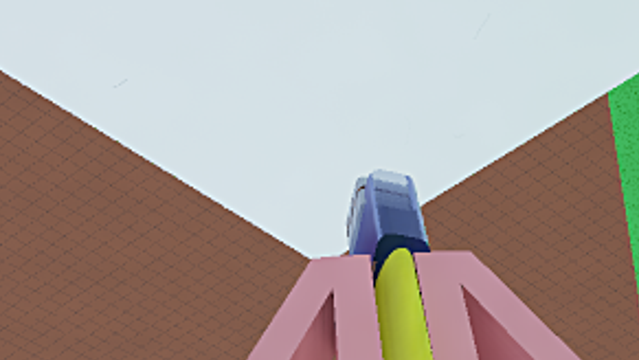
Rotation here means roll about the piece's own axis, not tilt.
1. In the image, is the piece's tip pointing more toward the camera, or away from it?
Away

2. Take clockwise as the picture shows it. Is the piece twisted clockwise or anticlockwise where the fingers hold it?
Clockwise

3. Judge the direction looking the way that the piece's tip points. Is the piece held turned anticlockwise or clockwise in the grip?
Clockwise
